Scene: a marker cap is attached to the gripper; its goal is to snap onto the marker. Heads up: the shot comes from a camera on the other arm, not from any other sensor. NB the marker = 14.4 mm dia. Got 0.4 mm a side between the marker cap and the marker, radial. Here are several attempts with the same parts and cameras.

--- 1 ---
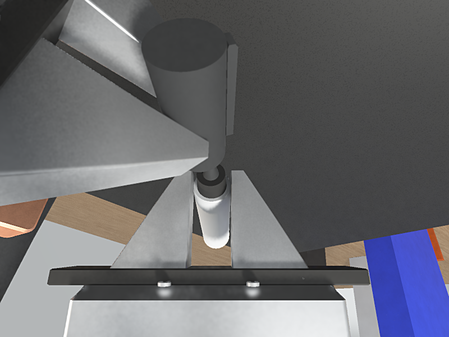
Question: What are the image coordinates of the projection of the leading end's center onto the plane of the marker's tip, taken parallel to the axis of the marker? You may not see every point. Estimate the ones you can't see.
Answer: (203, 170)

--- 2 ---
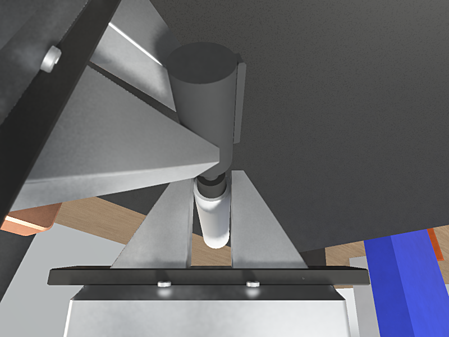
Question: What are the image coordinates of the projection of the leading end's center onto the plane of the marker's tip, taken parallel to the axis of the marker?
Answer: (210, 164)

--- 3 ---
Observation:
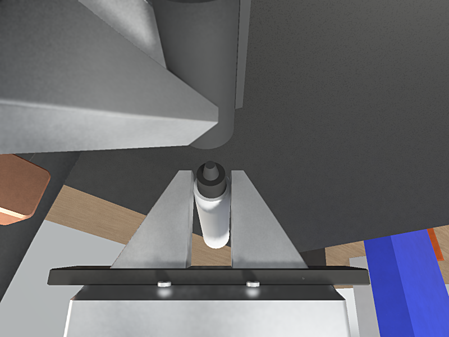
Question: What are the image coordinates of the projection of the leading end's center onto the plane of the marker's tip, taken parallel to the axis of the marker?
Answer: (210, 164)

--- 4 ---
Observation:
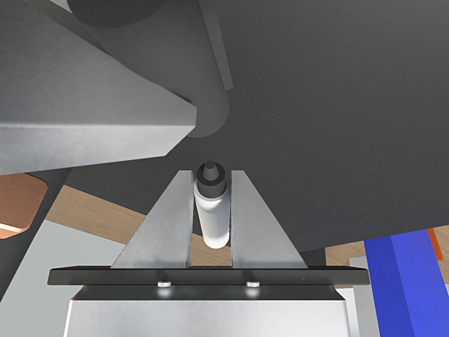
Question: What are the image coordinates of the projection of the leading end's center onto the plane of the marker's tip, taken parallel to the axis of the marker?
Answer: (206, 167)

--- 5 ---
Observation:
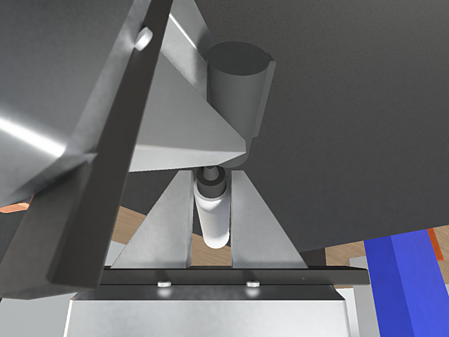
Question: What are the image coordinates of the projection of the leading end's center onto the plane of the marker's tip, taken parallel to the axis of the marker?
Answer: (227, 152)

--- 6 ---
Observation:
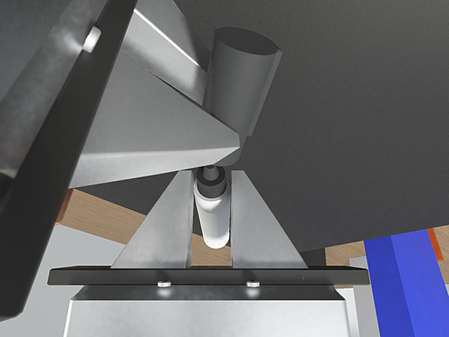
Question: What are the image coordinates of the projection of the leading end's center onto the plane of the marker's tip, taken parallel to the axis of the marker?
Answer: (217, 159)

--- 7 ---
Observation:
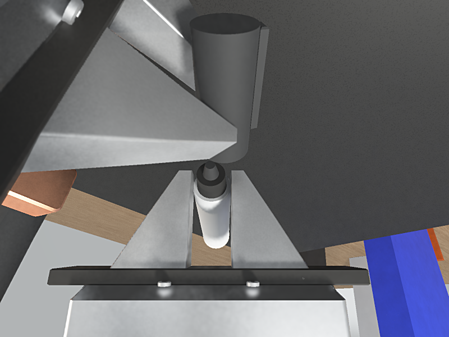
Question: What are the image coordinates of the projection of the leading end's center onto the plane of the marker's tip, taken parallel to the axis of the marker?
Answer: (224, 163)

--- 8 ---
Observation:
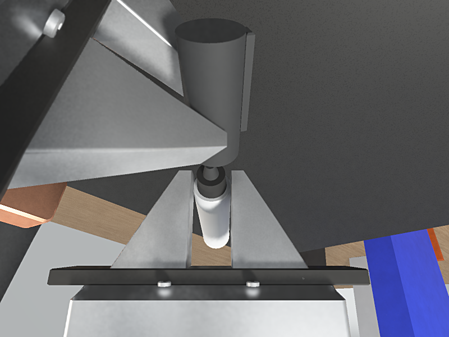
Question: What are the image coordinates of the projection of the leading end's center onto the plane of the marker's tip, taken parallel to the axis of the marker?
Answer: (215, 164)
